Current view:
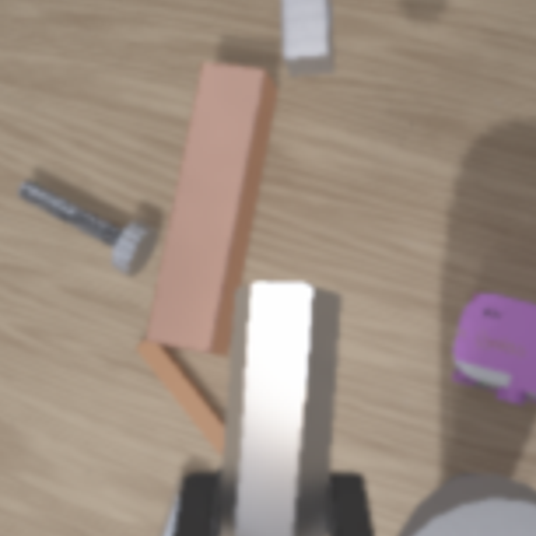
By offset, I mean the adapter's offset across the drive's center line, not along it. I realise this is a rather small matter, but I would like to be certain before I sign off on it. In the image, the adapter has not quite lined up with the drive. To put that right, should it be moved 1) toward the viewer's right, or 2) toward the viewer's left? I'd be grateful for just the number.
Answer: 1
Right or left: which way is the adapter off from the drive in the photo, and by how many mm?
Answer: Left, 3.4 mm
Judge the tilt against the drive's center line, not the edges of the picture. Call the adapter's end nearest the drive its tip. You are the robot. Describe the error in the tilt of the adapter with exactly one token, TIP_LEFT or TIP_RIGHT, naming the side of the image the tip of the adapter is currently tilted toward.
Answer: TIP_RIGHT
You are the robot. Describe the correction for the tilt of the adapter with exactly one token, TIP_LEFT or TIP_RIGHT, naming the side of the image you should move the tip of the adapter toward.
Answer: TIP_LEFT
